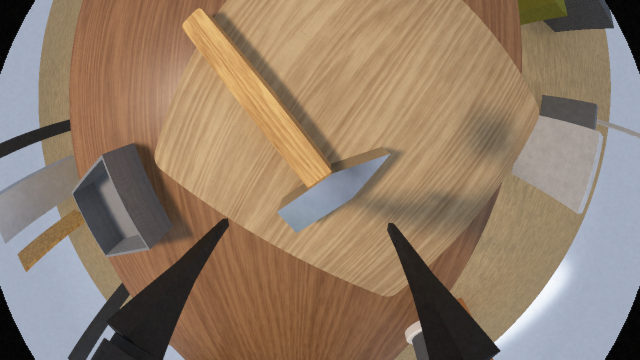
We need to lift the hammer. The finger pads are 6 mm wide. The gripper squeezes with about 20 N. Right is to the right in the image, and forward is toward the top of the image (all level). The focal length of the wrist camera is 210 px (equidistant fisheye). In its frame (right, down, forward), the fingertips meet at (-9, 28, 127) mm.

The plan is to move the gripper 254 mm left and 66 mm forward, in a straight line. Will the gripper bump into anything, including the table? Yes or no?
No

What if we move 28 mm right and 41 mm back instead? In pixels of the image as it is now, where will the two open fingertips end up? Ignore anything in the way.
(276, 270) and (412, 268)

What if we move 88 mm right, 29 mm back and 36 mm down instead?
(354, 230) and (456, 226)
